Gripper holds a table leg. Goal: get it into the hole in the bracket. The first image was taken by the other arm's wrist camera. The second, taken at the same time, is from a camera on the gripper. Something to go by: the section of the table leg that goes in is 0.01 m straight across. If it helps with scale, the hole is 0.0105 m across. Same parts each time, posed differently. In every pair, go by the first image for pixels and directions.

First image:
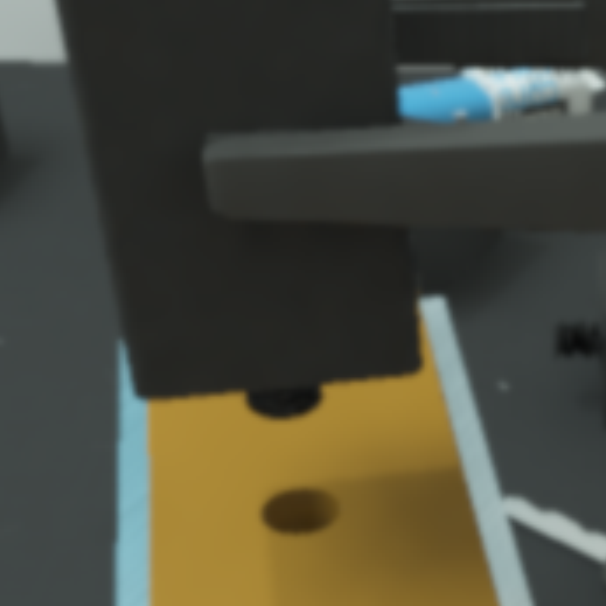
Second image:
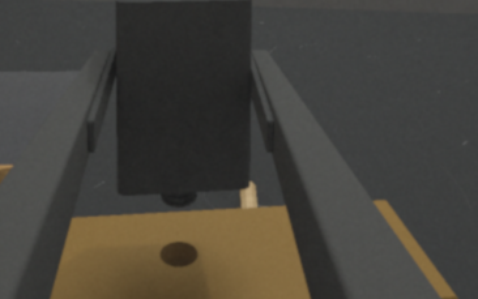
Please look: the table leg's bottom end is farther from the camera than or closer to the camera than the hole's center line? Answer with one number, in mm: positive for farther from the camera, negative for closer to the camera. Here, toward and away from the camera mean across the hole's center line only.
0

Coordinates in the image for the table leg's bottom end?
(285, 400)

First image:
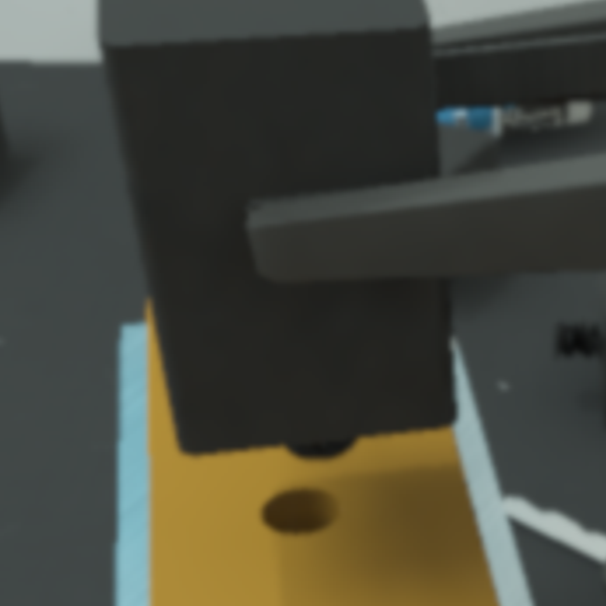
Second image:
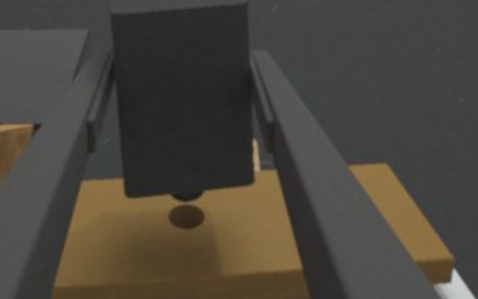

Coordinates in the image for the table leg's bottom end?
(320, 439)
